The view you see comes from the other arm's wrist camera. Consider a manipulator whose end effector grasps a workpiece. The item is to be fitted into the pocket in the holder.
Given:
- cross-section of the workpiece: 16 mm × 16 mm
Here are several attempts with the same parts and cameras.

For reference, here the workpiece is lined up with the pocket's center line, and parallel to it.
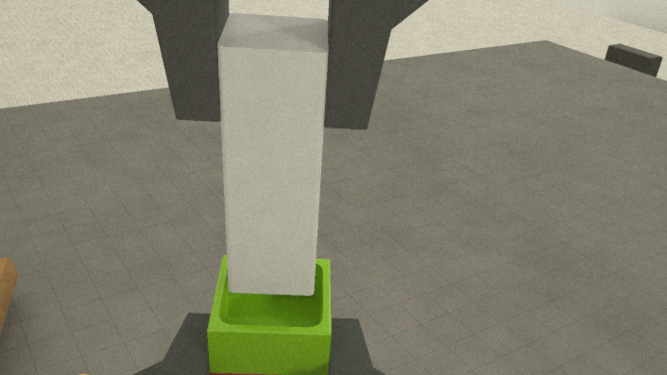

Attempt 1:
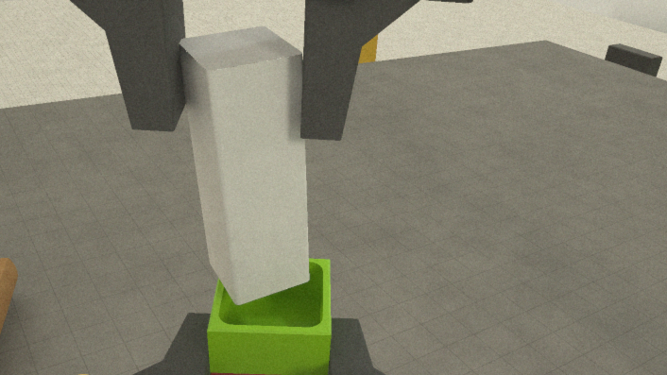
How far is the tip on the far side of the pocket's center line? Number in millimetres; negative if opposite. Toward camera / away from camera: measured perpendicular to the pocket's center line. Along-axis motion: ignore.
3.9

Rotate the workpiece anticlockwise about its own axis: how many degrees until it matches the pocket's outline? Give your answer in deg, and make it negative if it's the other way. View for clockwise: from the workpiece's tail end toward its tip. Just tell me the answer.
-28

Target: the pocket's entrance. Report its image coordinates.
(273, 291)

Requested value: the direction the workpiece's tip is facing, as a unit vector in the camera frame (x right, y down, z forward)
[-0.01, 0.81, 0.59]

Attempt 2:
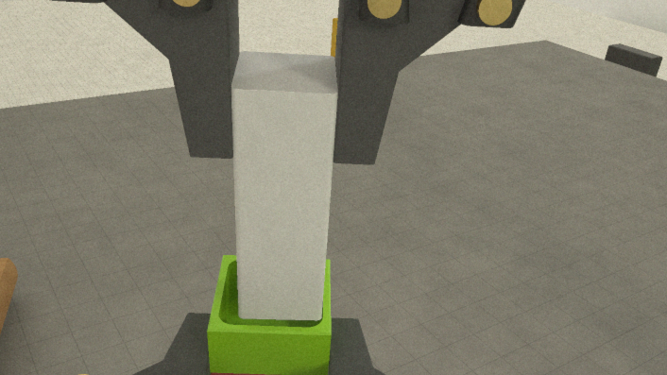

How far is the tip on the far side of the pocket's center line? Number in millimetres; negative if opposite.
-0.5

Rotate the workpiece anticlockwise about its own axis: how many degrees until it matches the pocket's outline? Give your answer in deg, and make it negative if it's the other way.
-1

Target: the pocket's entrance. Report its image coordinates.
(273, 291)

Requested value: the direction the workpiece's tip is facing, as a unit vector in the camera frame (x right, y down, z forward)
[-0.07, 0.81, 0.59]

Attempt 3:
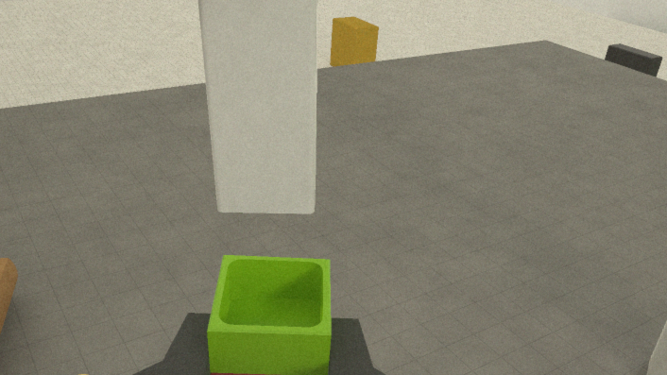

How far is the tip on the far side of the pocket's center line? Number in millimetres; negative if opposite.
-3.0

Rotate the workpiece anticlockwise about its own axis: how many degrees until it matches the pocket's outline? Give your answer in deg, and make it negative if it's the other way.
0

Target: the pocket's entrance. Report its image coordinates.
(273, 291)

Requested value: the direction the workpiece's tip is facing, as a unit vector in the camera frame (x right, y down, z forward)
[-0.03, 0.82, 0.57]
